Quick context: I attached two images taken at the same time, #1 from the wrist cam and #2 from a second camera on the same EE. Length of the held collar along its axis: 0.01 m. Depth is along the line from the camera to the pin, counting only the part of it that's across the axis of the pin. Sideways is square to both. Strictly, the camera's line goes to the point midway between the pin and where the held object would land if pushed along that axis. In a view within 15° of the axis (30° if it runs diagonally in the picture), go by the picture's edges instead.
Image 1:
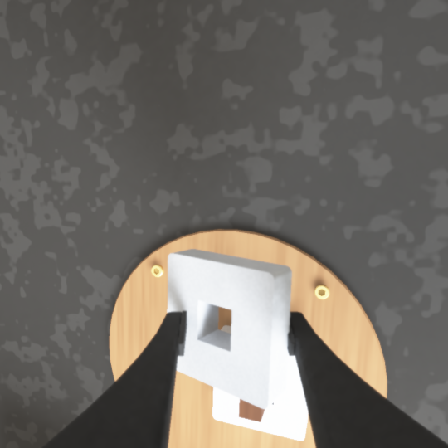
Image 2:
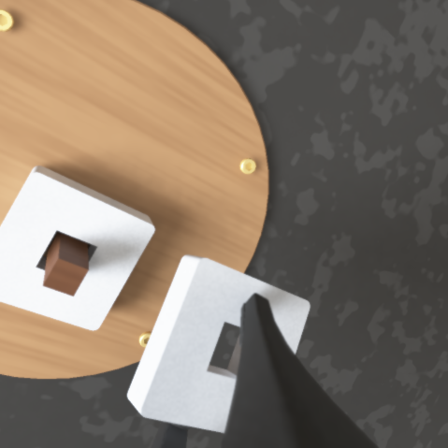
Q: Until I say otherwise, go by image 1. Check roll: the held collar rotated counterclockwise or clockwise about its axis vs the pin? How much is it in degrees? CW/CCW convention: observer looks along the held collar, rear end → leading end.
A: Counterclockwise, 1°
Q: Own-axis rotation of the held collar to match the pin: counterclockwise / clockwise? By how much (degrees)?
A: Clockwise, 1°
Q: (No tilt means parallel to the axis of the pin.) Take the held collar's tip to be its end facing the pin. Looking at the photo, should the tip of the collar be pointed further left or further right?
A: It should be pointed further left.
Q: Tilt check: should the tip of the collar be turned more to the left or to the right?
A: left
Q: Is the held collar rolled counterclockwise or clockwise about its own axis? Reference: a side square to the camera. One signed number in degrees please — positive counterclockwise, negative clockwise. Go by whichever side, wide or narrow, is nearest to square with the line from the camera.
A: -34
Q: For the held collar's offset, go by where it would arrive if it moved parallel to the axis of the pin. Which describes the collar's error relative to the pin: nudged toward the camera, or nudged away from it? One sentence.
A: It's nudged toward the camera.
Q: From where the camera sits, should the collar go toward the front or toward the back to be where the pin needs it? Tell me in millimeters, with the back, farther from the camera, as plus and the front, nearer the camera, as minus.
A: +35.4 mm
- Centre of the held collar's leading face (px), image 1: [234, 315]
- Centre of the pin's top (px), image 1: [250, 409]
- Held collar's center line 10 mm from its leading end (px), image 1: [214, 325]
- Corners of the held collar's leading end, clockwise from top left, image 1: [189, 247], [292, 266], [286, 394], [188, 354]
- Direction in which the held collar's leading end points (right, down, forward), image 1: [0.61, -0.09, 0.79]
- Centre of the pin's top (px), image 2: [66, 277]
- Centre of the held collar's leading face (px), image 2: [216, 341]
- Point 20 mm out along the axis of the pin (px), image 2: [64, 317]
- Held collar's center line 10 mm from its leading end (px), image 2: [235, 352]
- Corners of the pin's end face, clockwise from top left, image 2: [58, 258], [89, 270], [73, 296], [42, 286]
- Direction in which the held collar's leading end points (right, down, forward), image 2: [-0.54, 0.03, 0.84]
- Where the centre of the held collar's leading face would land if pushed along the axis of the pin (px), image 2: [203, 316]
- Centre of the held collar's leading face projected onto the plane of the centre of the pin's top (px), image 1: [245, 300]
